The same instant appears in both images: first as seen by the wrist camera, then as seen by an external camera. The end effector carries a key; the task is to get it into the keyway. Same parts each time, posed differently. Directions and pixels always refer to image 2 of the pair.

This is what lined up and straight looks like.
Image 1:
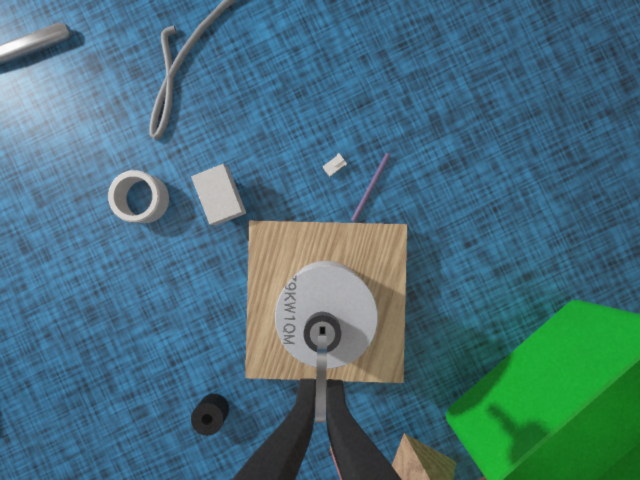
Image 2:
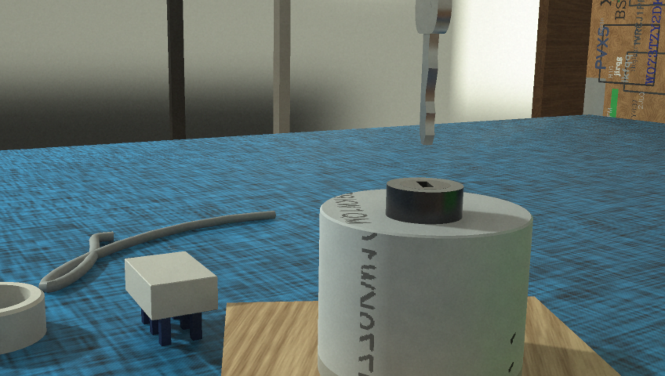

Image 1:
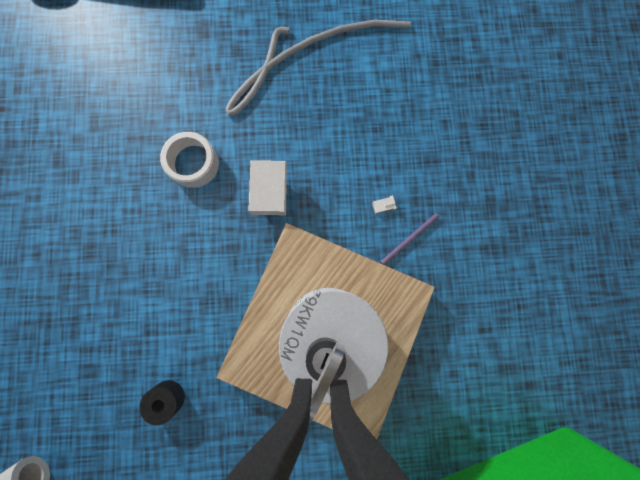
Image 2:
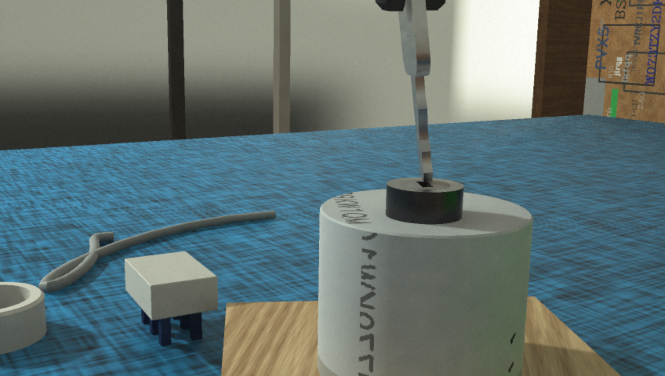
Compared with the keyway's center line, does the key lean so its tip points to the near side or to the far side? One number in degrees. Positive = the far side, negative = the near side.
+1
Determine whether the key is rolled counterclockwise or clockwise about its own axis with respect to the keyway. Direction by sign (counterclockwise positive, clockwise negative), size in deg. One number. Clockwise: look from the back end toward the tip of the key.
-4
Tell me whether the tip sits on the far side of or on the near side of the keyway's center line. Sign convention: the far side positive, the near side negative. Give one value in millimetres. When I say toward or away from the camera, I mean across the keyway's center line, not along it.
+3.4

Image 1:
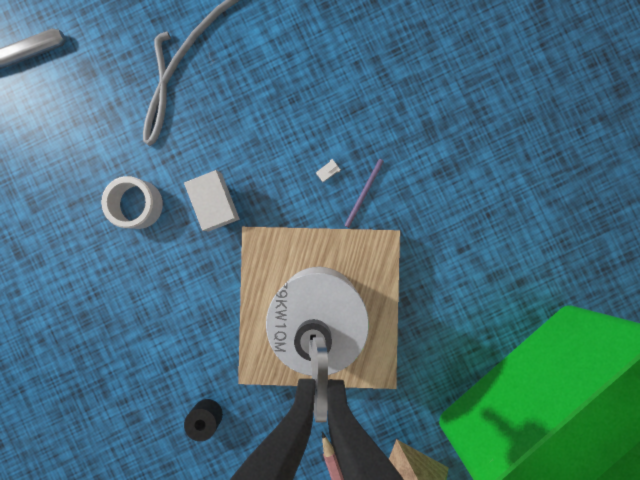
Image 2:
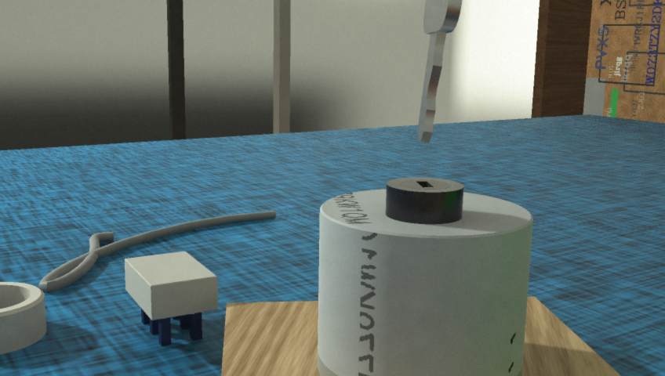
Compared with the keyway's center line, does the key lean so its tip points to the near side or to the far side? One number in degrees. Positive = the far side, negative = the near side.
-5
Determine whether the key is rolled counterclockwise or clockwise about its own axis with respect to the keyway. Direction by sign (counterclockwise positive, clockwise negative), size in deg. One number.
0
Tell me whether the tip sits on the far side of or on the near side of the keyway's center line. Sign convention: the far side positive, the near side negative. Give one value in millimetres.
+1.4

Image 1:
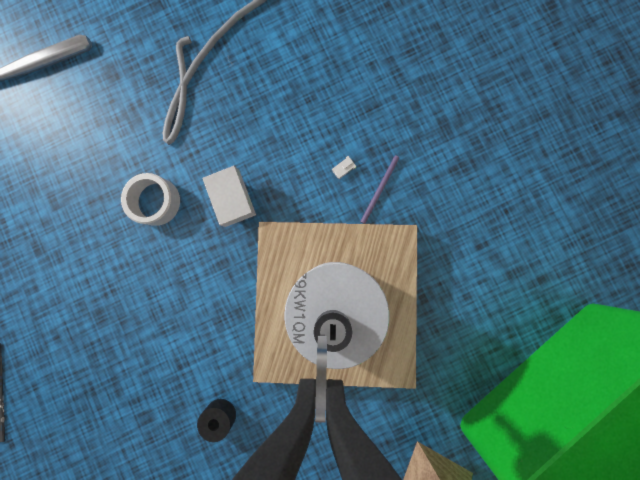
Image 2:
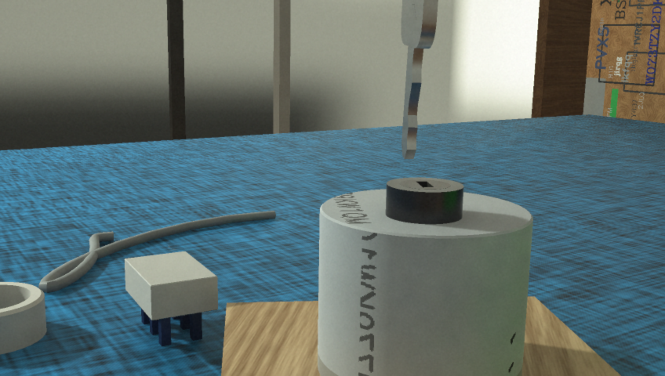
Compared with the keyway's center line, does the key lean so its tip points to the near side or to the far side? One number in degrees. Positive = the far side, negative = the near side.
+2
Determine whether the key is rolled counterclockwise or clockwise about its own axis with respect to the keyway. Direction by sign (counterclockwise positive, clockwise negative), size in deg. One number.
0
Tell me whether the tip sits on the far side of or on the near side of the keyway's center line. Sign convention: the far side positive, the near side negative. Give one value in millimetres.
-3.7

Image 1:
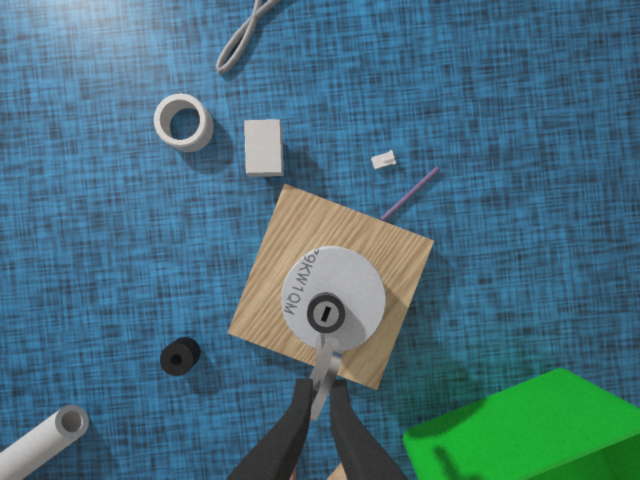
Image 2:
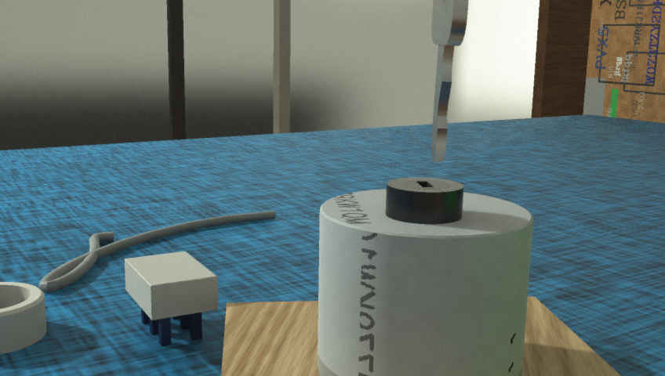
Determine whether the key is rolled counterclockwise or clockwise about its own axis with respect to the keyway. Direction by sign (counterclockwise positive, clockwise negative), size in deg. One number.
-3
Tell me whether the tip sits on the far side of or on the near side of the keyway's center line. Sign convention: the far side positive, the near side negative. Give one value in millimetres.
-10.8
